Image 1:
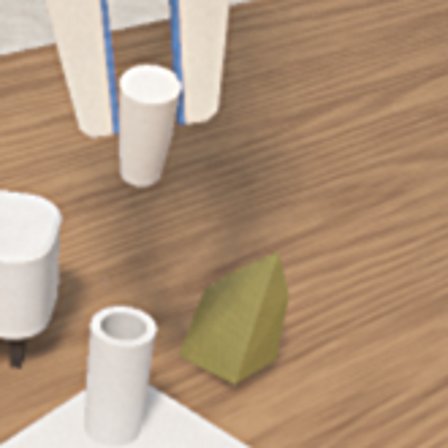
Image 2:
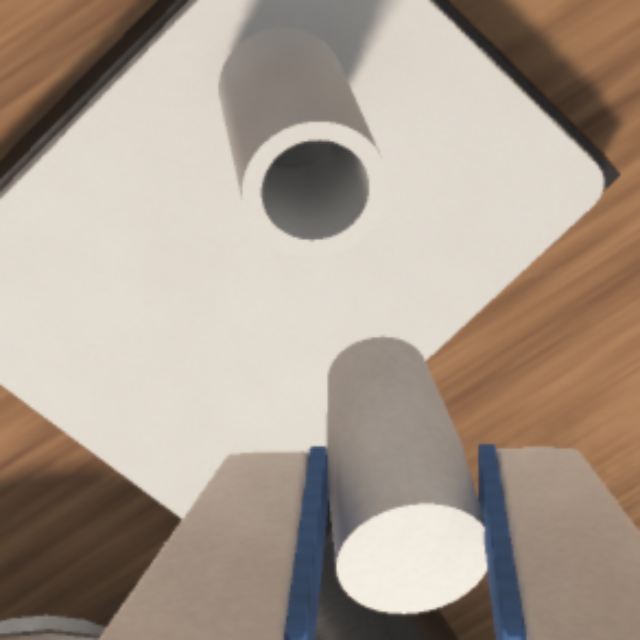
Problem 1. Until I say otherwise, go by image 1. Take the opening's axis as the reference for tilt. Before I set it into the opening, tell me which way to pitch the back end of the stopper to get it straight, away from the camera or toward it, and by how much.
Away from the camera by 11.7°
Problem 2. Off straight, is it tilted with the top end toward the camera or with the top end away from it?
Top toward
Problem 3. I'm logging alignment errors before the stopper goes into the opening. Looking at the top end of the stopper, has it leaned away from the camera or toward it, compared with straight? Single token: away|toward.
toward
